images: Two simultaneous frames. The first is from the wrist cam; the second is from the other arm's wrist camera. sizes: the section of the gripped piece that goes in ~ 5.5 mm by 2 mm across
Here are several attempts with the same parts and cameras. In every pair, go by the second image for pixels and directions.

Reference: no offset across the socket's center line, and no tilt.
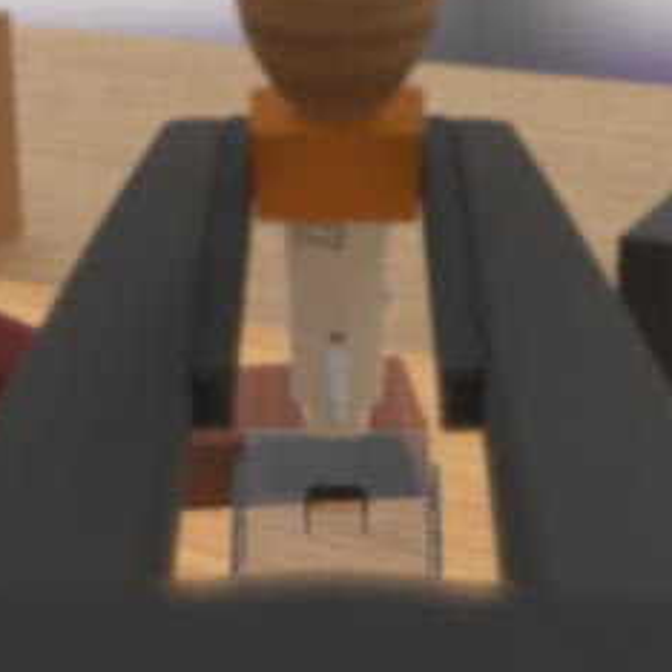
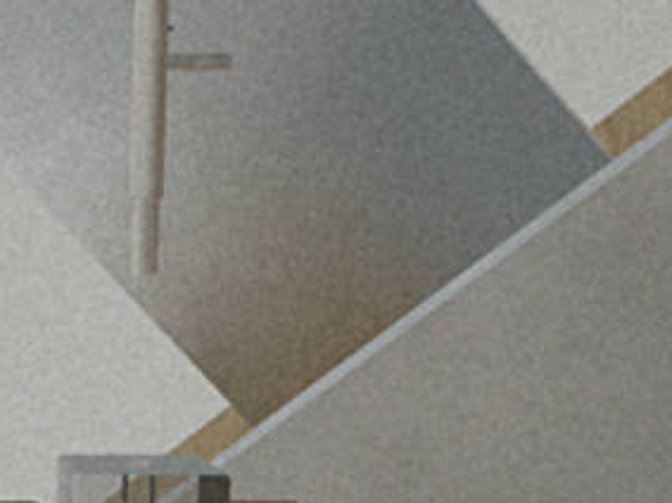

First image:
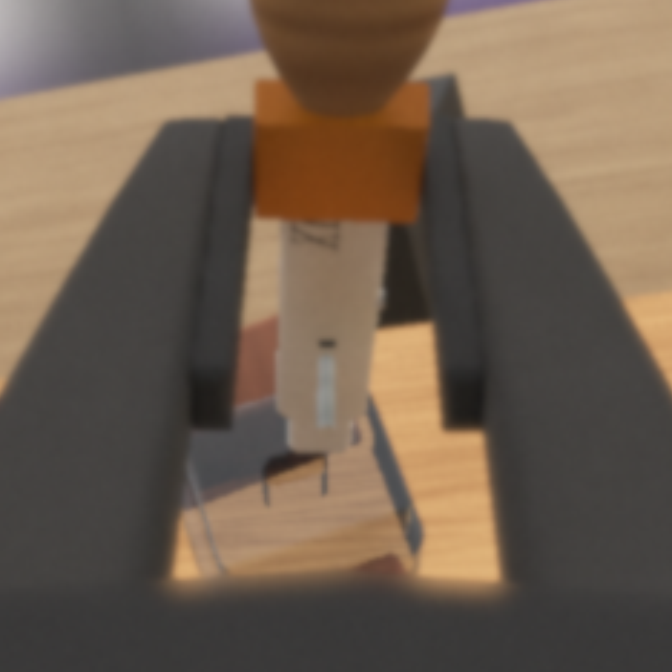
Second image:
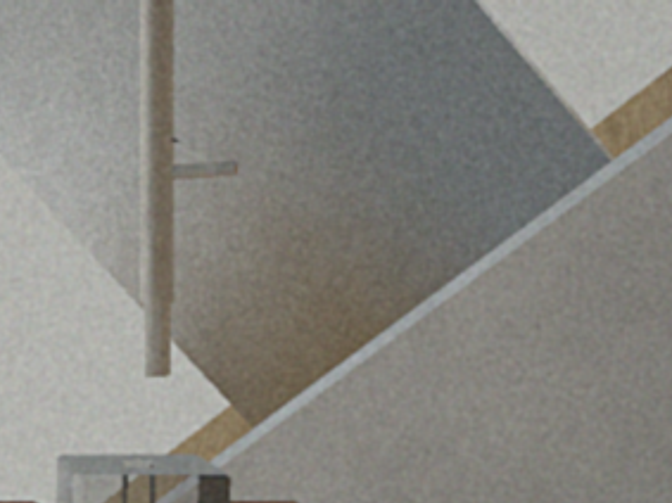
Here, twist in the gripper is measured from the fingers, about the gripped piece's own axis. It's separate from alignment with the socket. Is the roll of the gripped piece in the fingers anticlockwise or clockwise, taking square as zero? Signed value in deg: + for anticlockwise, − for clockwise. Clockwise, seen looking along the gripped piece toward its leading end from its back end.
0
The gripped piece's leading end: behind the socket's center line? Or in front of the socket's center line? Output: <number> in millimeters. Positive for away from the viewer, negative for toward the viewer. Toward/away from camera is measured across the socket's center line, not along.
+2
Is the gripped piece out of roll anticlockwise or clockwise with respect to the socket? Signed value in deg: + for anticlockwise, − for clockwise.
-19
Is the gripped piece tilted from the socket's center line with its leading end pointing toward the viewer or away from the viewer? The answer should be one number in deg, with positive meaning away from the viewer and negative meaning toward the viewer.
-2
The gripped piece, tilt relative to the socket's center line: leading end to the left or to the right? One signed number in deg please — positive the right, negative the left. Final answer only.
+2

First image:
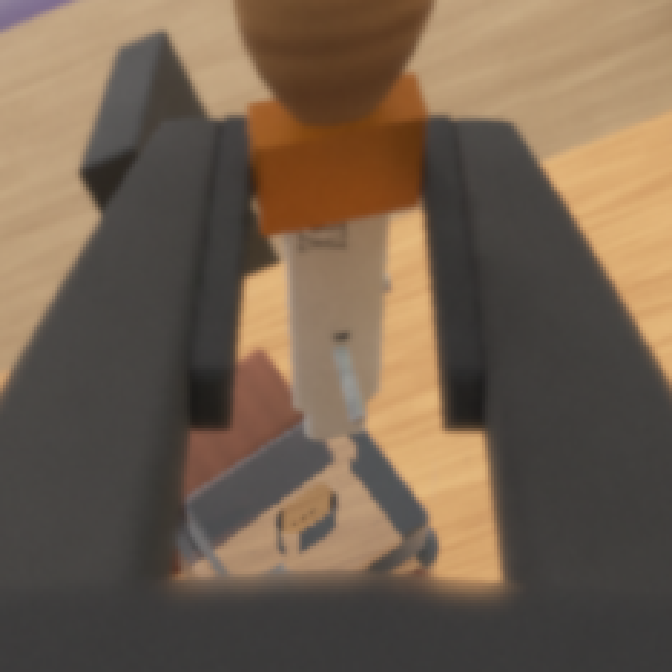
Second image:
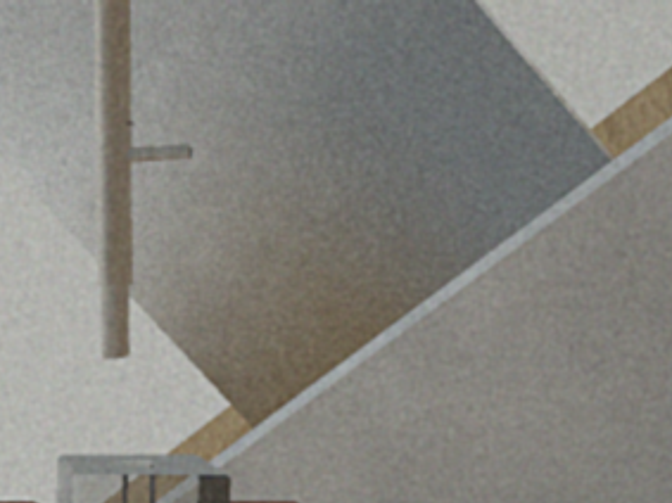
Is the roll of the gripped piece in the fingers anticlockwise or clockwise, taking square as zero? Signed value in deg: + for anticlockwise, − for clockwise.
+13
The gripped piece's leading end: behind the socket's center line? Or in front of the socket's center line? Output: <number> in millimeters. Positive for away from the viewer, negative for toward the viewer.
+4
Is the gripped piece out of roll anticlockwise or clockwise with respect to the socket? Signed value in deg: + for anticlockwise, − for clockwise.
-22
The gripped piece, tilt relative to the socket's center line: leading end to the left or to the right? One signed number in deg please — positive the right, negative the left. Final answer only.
+2

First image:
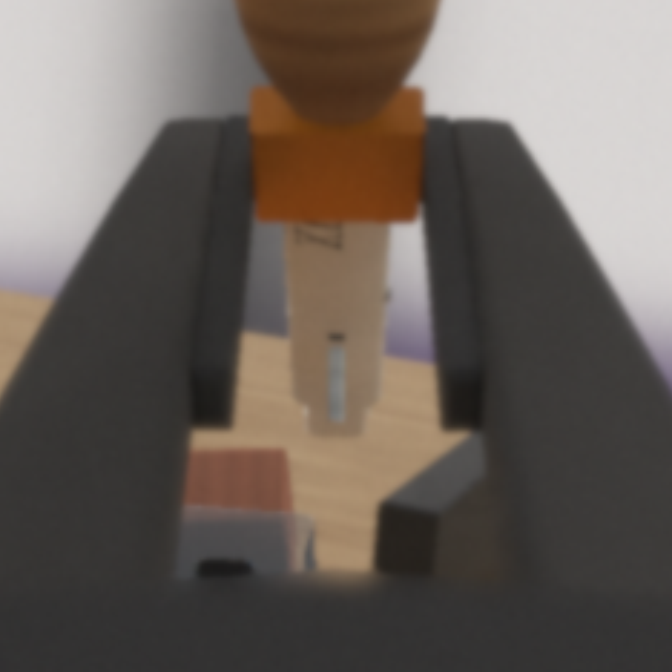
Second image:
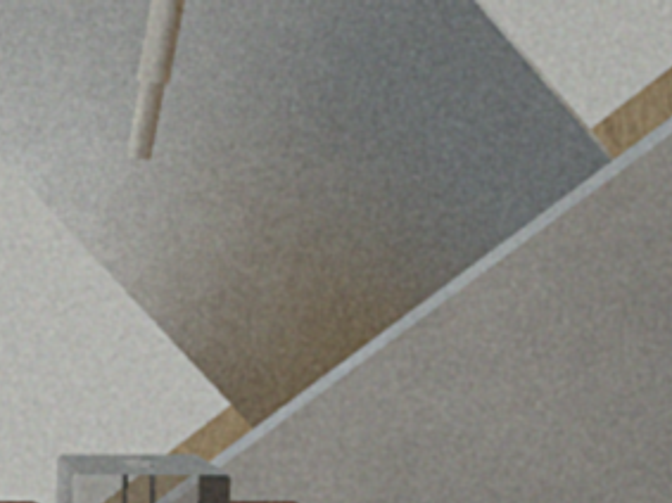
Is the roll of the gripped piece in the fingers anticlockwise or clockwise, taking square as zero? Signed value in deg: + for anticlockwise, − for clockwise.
0
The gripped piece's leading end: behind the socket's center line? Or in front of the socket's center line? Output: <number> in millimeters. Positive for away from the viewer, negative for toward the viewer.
+7
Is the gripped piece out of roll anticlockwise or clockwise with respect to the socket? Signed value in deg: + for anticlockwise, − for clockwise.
0
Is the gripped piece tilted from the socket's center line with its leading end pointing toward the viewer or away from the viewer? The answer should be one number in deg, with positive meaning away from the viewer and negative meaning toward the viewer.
+7
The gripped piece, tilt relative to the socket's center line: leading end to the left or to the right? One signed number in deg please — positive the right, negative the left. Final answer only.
-10

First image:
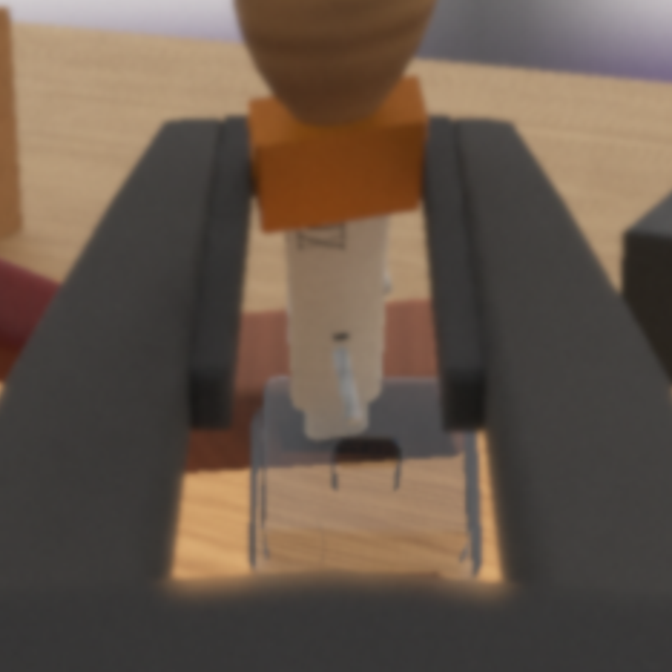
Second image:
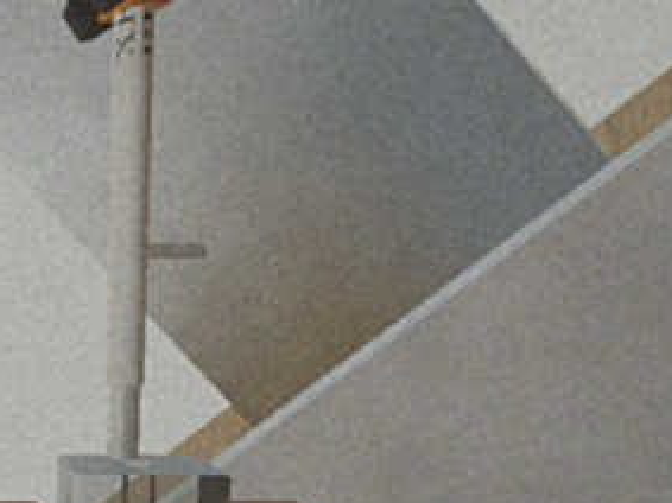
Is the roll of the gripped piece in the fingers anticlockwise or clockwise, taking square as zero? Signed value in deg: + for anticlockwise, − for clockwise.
+10
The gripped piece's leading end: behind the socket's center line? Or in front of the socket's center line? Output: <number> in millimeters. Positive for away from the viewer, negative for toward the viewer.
-3
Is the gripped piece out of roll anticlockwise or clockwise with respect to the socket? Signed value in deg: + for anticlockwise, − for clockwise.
+10
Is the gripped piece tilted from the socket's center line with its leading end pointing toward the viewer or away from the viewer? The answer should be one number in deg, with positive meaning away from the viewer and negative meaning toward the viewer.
0
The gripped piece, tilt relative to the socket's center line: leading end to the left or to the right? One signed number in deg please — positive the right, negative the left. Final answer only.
0
